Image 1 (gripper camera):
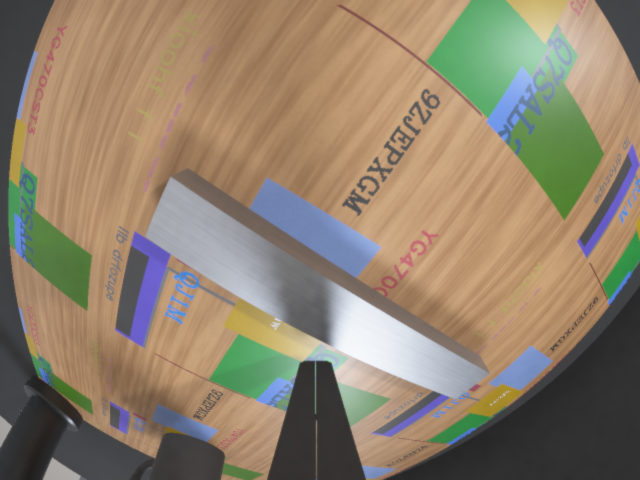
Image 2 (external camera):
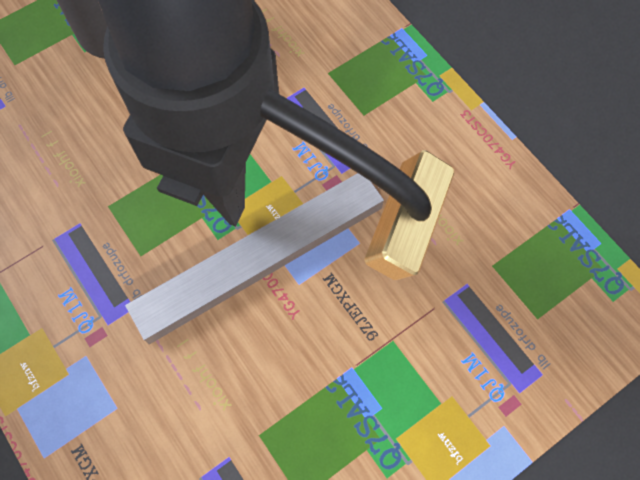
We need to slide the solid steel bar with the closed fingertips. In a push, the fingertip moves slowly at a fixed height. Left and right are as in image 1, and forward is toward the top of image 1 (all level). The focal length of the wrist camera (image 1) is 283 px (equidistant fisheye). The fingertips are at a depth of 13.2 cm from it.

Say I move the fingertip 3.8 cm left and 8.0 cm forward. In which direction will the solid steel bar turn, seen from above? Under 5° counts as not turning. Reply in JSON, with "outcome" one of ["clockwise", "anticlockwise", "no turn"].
{"outcome": "clockwise"}
